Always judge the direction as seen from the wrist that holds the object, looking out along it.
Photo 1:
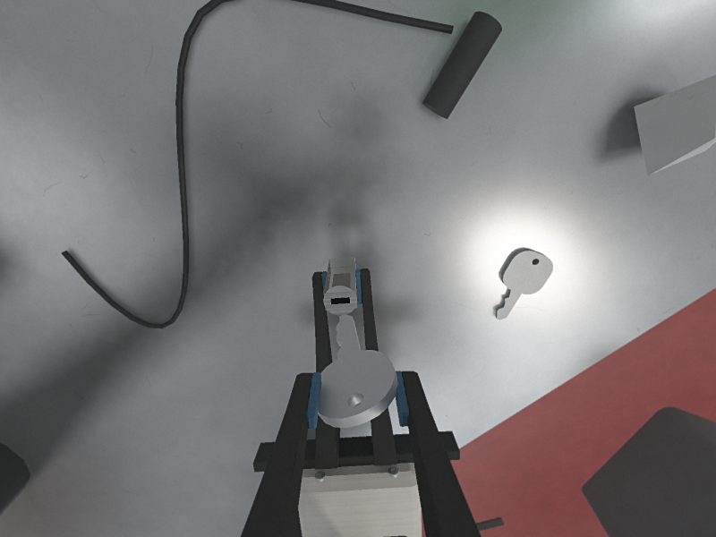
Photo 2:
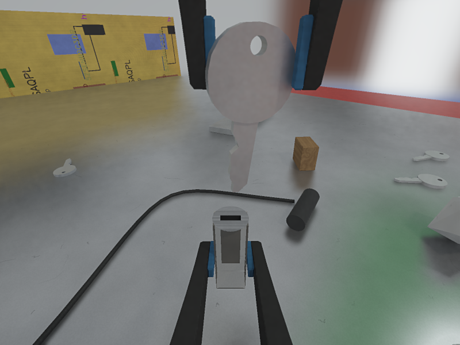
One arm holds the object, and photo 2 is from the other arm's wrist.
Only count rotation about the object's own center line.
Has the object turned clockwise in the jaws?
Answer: No

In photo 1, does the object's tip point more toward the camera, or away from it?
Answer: Away
